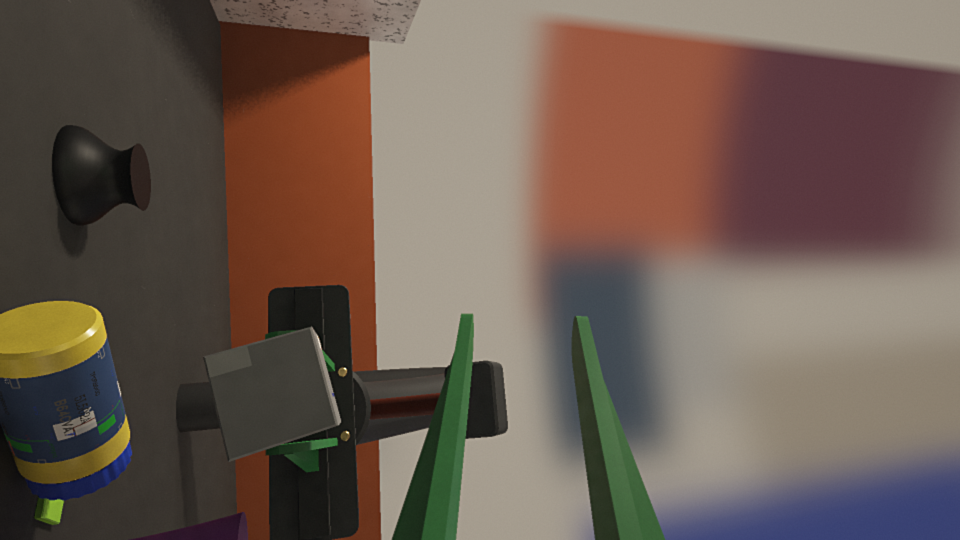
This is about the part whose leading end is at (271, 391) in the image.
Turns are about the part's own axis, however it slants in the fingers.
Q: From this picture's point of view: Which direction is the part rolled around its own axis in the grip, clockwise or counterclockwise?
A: Counterclockwise
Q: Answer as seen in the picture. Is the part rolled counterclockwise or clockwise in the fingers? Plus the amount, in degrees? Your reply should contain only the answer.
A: Counterclockwise, 13 degrees
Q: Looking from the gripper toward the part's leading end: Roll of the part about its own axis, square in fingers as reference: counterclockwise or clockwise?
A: Clockwise
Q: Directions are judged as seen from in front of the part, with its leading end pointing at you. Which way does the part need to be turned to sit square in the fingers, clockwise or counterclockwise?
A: Clockwise
